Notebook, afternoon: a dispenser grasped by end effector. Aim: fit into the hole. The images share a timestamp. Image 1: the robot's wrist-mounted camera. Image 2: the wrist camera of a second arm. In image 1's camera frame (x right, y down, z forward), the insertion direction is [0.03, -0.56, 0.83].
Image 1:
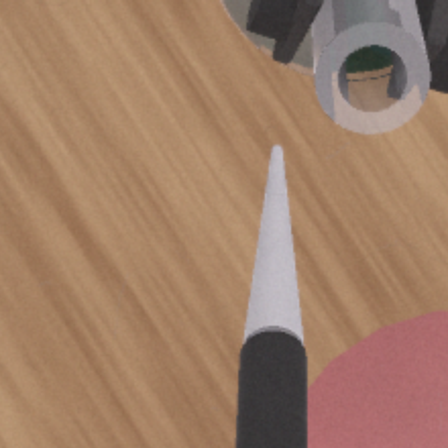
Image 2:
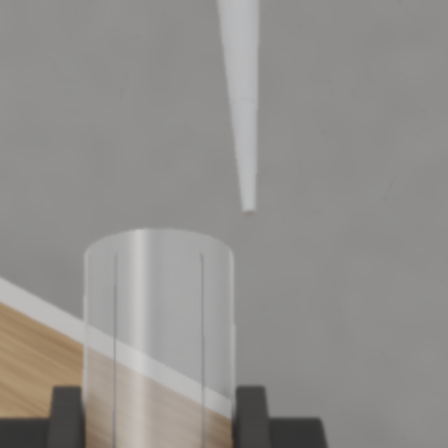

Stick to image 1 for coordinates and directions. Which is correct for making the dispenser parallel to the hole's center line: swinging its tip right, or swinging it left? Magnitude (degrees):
left, 1°
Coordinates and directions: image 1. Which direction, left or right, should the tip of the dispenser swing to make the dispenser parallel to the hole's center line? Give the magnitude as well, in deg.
left, 1°
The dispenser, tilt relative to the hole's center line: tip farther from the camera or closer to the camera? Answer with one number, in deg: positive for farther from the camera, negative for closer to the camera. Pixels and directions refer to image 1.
-6
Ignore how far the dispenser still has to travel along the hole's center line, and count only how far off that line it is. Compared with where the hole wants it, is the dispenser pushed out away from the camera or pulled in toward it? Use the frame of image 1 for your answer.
Pushed out
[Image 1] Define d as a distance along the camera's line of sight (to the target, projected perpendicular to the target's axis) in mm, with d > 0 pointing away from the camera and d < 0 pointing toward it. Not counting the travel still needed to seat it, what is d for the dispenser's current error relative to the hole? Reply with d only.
4
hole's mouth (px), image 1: (372, 79)
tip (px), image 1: (277, 150)
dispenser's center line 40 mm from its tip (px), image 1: (272, 377)
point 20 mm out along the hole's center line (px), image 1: (382, 151)
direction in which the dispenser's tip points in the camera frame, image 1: [0.04, -0.65, 0.76]
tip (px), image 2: (249, 212)
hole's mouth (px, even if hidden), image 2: (158, 257)
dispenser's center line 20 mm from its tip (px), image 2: (239, 25)
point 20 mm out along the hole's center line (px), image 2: (158, 40)
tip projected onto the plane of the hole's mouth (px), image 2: (250, 291)
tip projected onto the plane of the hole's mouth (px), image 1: (276, 123)
